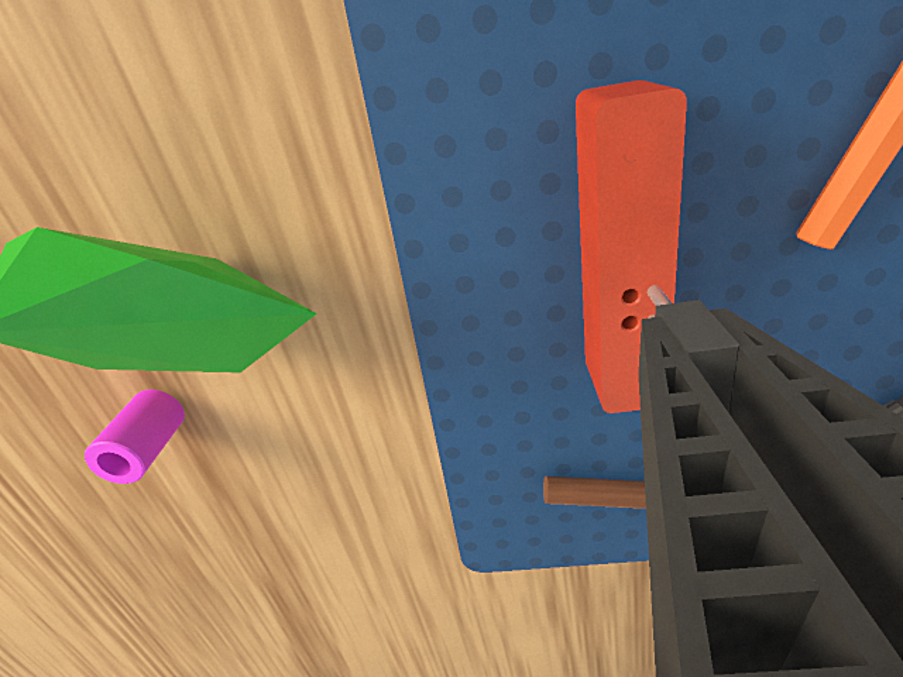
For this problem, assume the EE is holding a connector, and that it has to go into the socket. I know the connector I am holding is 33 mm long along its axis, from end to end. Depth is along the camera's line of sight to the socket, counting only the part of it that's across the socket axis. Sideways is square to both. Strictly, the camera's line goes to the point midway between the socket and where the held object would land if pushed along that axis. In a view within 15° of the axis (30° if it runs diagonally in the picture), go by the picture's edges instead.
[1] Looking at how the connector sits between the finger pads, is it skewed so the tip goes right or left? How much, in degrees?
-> 0.0 degrees
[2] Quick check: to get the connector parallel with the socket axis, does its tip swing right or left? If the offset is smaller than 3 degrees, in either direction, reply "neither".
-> neither
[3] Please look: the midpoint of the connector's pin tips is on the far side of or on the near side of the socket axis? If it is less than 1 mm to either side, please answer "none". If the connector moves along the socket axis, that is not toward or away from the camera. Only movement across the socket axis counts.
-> Near side
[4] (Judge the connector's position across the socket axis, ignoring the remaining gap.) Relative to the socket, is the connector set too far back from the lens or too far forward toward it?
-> Too far forward toward the lens, 3.6 mm.
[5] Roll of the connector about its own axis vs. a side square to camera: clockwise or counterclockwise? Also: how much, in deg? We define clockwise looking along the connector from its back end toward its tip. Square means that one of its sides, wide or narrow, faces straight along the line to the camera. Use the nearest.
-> Clockwise, 30.2 degrees
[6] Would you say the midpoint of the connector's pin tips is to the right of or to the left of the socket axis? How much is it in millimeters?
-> Right, 5.1 mm
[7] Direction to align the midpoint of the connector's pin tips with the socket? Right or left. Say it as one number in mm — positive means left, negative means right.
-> 5.1
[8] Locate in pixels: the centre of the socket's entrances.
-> (630, 310)
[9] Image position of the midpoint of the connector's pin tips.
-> (653, 305)
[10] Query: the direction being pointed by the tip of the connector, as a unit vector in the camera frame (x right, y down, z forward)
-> [0.01, -0.51, 0.86]
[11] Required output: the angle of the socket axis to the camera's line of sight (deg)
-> 32.7 degrees
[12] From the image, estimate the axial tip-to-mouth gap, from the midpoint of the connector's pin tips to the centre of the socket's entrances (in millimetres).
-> 8.8 mm
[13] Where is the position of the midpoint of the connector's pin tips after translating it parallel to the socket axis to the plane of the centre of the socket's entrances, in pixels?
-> (642, 290)
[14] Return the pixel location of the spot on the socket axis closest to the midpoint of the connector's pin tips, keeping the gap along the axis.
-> (640, 327)
